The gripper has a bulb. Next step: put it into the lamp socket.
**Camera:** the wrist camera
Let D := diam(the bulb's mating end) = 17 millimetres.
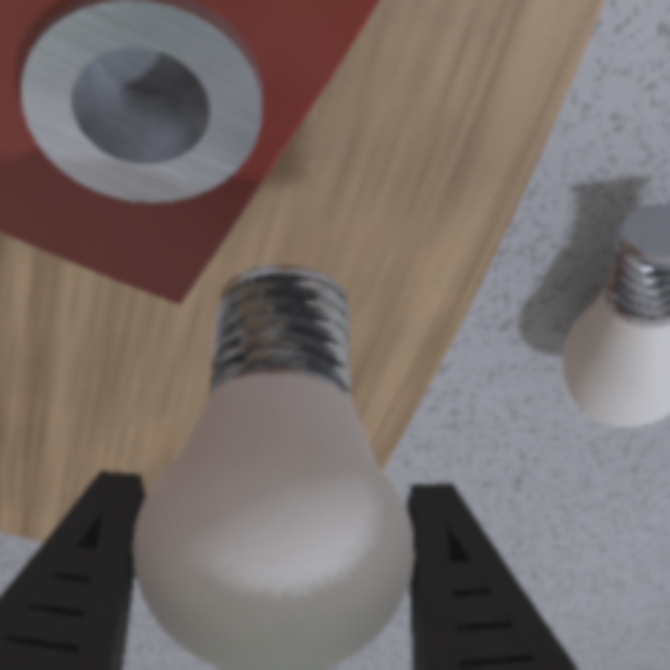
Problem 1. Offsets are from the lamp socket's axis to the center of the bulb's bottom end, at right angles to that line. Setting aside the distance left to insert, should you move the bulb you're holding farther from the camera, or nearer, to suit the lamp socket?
Nearer

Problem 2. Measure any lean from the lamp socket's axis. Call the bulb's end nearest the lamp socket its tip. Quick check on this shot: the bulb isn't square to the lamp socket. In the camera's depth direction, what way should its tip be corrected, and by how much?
Away from the camera, 7°

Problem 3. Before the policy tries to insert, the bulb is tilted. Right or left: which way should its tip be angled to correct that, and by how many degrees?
Left, 2 degrees

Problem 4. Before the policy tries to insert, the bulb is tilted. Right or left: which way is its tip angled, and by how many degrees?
Right, 2 degrees

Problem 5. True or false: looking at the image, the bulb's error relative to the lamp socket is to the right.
True

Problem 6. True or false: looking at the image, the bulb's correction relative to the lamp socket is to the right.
False

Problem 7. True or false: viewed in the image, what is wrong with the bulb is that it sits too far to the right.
True
